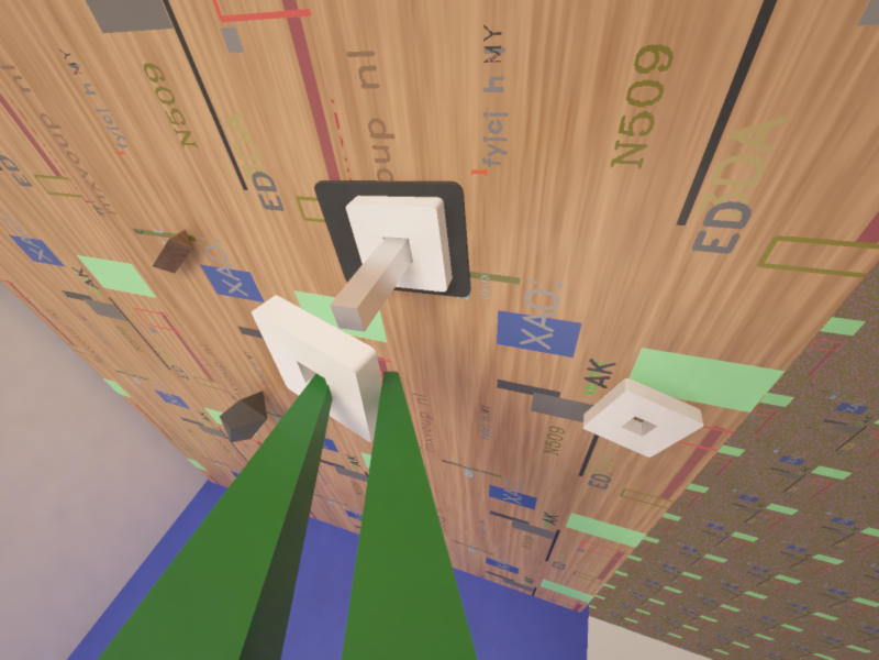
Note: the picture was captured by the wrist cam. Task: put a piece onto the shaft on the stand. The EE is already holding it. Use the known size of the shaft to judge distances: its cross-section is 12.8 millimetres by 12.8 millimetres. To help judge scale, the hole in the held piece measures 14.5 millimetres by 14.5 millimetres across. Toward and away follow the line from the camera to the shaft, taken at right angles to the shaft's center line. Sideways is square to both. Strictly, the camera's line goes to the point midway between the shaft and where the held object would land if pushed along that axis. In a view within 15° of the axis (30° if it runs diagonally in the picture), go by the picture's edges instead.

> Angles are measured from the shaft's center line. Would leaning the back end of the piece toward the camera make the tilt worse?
No
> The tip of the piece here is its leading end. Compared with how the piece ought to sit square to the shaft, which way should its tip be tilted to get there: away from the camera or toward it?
Away from the camera
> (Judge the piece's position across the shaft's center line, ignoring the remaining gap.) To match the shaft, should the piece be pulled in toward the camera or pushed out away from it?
Pulled in
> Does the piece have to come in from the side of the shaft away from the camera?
Yes
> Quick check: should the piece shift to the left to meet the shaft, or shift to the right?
It should shift to the left.
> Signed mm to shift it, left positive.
6 mm
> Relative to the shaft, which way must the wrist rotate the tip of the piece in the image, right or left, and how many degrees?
Left, 11.2 degrees
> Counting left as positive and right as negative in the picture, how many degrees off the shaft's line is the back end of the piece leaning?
11.2°
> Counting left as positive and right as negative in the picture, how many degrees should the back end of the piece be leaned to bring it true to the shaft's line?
-11.2°
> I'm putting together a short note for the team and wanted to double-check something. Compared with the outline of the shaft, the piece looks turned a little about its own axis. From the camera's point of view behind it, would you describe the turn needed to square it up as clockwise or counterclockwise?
Counterclockwise
